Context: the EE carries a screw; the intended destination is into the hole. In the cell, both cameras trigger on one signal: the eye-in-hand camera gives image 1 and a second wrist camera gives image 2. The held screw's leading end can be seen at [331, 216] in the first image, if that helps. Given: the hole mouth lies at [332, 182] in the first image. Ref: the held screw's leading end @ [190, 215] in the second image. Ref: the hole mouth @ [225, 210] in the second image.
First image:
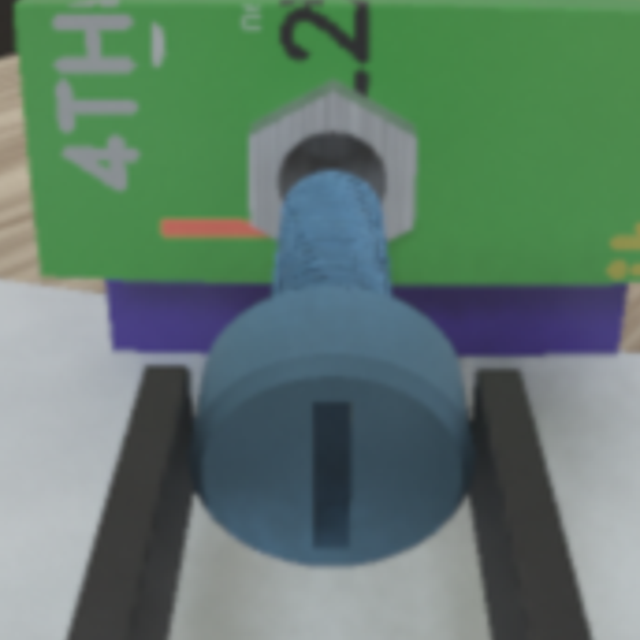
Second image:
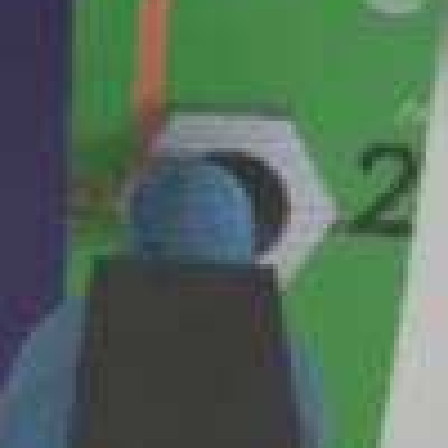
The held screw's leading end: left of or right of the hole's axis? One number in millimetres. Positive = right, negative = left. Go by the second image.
-4.5

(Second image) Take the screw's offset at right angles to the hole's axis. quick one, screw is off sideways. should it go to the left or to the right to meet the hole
to the right

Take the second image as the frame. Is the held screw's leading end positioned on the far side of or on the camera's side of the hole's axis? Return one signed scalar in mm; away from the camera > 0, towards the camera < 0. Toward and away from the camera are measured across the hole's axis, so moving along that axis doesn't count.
-0.6

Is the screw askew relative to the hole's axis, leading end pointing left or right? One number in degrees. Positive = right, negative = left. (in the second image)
3
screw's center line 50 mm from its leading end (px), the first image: [331, 423]
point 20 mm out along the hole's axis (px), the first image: [331, 239]
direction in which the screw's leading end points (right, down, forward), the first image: [-0.01, -0.42, 0.91]
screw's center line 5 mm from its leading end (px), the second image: [188, 232]
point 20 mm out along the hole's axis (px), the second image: [231, 282]
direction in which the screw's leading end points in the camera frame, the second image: [0.06, -0.36, 0.93]
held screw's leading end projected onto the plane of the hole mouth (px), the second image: [190, 207]
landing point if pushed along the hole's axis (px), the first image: [331, 209]
